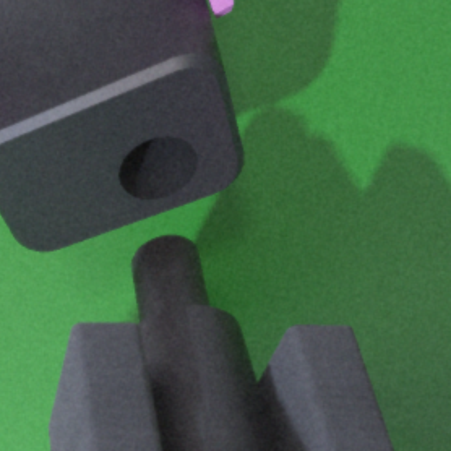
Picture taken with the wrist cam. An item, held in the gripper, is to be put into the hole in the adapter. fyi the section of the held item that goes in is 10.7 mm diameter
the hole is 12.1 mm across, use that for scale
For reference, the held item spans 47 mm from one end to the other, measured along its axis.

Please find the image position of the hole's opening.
(157,169)
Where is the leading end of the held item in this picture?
(164,258)
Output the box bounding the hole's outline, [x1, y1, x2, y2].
[118, 136, 197, 199]
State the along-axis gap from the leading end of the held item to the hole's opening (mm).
9.3
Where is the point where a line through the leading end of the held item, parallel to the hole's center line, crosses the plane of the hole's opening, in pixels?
(156,215)
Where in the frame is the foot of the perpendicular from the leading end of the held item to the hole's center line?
(166,213)
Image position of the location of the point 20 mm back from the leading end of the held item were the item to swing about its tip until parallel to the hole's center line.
(182,358)
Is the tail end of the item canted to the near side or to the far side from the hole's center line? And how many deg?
0 degrees
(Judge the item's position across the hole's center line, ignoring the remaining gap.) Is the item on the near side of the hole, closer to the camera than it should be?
No
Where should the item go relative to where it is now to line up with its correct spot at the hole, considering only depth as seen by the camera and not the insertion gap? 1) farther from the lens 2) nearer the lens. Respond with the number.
2
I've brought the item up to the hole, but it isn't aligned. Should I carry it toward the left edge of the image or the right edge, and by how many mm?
The right edge, 1.5 mm
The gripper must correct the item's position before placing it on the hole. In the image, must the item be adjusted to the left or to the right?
To the right
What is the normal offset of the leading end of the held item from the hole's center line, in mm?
9.6
